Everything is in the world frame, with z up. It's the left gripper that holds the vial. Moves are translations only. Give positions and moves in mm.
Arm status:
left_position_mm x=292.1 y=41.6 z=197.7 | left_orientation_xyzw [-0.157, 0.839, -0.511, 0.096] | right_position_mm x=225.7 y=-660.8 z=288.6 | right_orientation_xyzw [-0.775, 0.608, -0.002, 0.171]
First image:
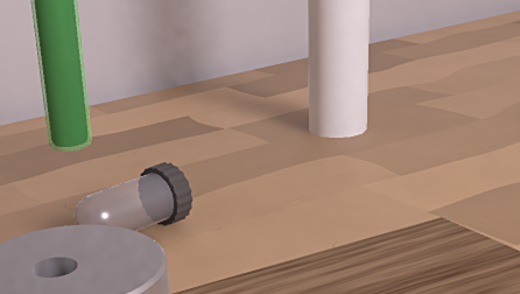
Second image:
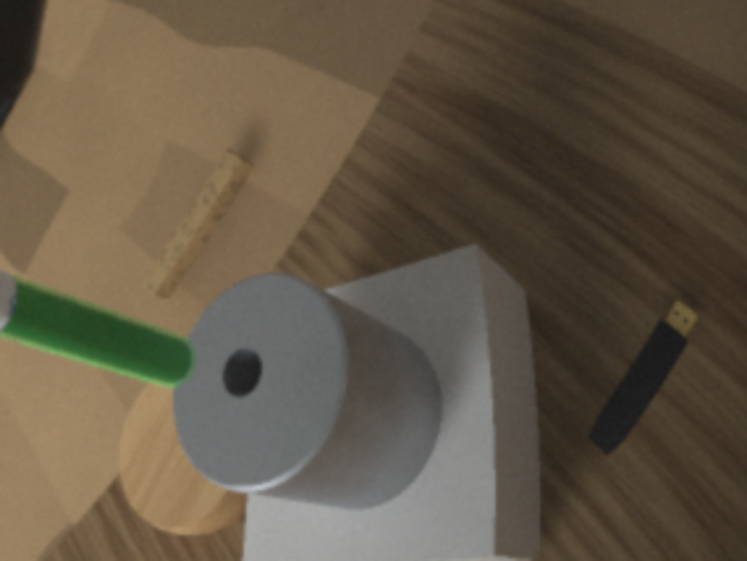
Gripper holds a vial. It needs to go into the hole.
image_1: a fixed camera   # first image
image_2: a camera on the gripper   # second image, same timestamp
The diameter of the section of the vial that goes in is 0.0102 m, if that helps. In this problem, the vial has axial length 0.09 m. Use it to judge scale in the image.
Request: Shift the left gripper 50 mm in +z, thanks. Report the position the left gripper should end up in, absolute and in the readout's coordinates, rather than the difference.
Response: x=292.1 y=41.6 z=247.7
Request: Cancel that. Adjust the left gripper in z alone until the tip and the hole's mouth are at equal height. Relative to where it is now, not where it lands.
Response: x=0.0 y=0.0 z=-29.2
